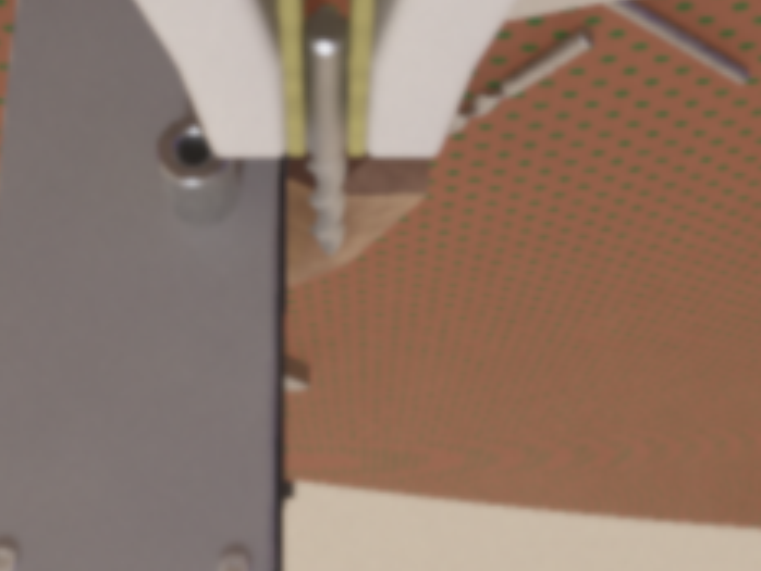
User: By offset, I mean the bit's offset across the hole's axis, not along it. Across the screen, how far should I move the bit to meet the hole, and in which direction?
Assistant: 16.9 mm to the left

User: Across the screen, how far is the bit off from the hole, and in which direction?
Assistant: 16.9 mm to the right

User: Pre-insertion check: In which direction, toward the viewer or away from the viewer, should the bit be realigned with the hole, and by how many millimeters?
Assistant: Away from the viewer, 16.7 mm
